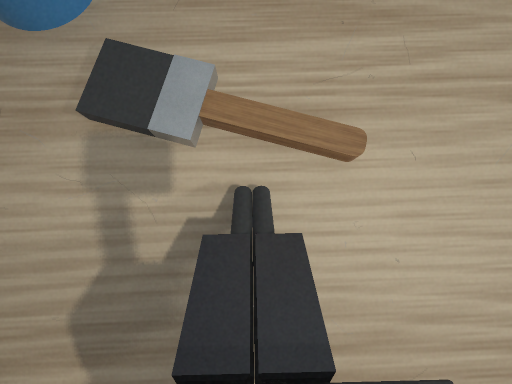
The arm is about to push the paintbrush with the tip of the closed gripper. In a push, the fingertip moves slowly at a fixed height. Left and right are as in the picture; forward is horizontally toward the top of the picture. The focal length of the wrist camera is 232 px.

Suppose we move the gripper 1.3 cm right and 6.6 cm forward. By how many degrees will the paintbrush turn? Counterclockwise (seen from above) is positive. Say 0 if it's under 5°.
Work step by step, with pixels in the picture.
The push goes from [252, 198] to [272, 94].
In the picture, it goes mostly up.
The center of mass is at [199, 105].
The push's line passes right of the center of mass.
Pushing up, right of the center of mass, turns it counterclockwise.
Answer: 23
